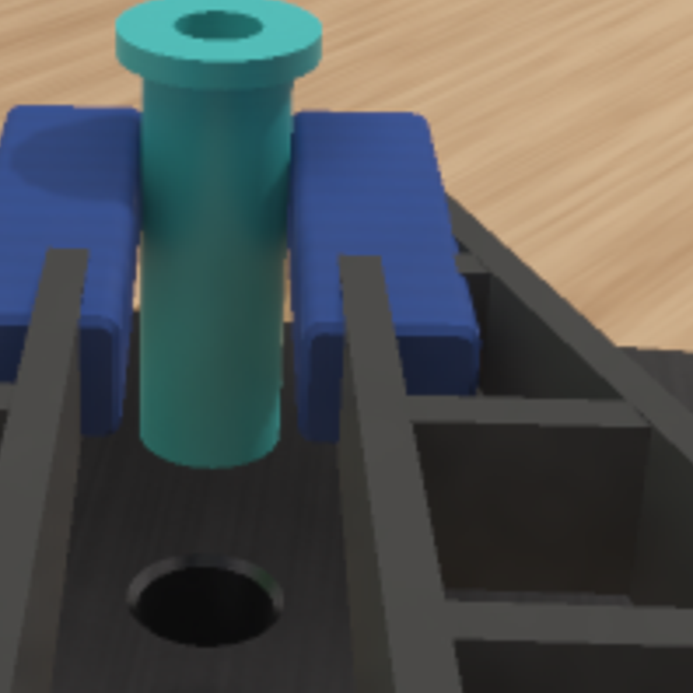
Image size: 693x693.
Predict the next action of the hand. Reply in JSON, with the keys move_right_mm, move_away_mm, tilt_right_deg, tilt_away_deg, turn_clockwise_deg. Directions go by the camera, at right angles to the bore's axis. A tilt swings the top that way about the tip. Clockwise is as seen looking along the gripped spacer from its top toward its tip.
{"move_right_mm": 0.0, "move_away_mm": 0.0, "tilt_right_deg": 0, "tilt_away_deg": 0, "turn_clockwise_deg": 0}

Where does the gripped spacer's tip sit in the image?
(209, 431)

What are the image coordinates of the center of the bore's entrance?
(205, 598)

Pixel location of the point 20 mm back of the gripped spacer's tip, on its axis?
(214, 187)

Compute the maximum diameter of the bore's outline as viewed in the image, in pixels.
138

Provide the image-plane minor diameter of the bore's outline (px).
82

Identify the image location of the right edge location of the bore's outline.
(274, 600)

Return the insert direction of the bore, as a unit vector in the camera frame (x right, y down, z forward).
[0.00, 0.91, 0.42]

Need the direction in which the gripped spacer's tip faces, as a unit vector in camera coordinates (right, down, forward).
[0.00, 0.91, 0.42]

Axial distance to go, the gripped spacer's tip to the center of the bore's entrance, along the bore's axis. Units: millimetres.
15.3 mm

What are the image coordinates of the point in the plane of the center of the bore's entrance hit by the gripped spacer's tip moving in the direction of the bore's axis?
(205, 598)

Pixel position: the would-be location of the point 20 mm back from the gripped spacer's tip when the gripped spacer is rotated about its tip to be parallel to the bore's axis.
(214, 187)

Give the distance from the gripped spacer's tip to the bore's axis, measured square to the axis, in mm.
0.0
